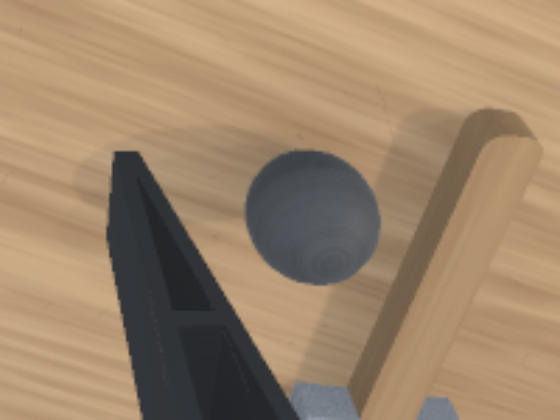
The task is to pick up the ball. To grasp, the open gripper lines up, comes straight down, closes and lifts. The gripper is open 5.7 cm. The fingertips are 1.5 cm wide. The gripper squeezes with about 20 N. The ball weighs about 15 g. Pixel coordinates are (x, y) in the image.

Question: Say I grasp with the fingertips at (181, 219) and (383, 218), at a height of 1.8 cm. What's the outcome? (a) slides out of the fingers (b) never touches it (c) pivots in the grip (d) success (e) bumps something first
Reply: d
